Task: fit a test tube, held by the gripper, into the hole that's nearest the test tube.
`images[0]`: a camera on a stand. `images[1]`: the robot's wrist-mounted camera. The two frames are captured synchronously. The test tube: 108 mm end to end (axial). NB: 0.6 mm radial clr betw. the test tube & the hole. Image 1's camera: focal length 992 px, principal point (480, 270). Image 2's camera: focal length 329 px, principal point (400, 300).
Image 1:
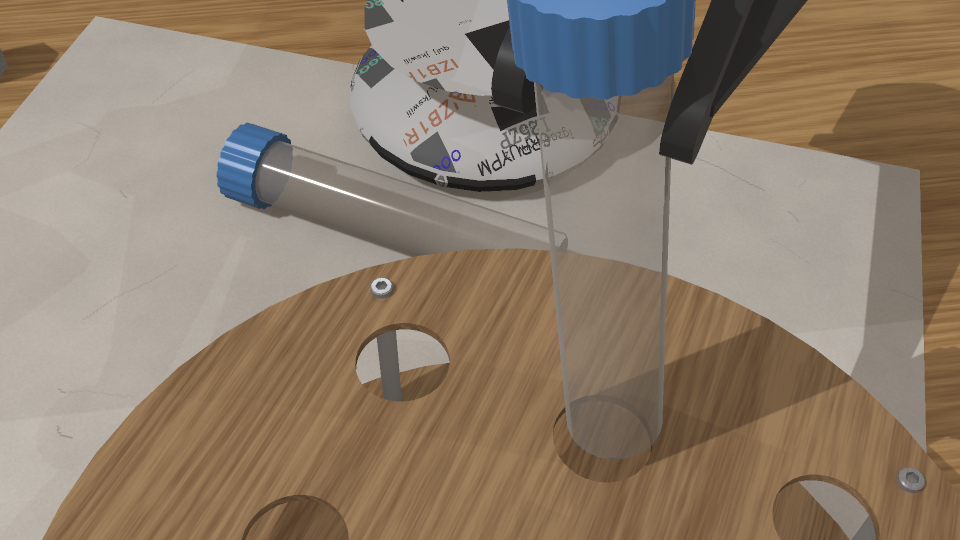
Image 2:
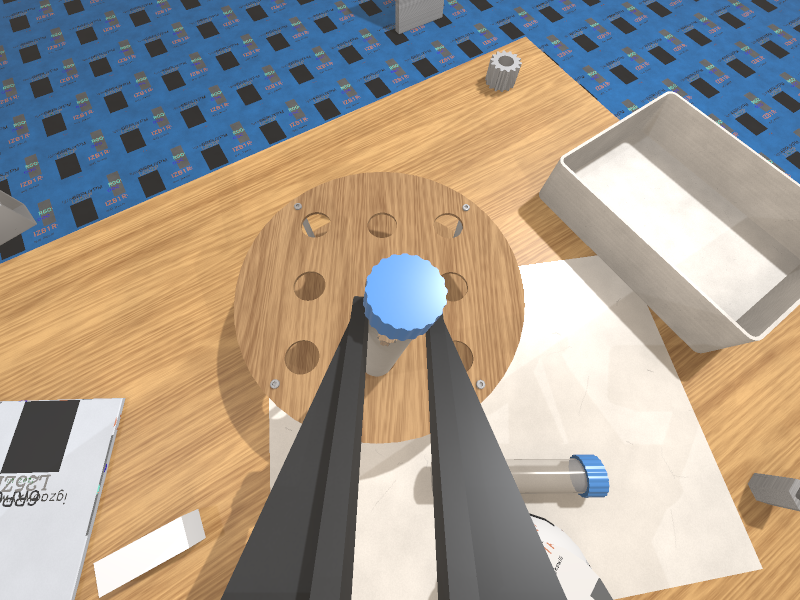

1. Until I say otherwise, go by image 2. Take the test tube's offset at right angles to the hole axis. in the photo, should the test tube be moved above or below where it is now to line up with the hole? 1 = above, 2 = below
1

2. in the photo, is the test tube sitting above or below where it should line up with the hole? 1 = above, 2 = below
2

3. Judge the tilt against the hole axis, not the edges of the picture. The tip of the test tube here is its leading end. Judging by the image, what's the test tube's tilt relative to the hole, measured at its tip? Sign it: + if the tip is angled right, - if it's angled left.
-8°

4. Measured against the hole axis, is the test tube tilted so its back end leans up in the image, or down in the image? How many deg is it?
up, 1°

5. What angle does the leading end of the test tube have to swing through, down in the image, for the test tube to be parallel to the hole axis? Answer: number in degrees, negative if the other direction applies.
-1

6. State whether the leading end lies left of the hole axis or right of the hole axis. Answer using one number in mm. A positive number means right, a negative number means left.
-1.3

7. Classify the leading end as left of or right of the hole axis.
left
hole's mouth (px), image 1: (602, 437)
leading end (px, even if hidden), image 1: (614, 420)
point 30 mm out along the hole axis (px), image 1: (620, 357)
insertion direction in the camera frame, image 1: [-0.02, 0.63, 0.77]
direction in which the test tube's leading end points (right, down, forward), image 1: [0.12, 0.66, 0.74]
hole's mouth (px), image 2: (379, 357)
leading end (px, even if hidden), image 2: (376, 359)
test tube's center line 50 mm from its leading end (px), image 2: (385, 339)
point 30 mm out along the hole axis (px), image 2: (376, 346)
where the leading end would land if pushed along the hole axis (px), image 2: (377, 361)
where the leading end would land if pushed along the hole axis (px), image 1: (611, 430)

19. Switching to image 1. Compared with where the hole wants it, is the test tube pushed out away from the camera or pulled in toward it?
Pushed out

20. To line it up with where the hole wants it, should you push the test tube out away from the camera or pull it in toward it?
Pull in
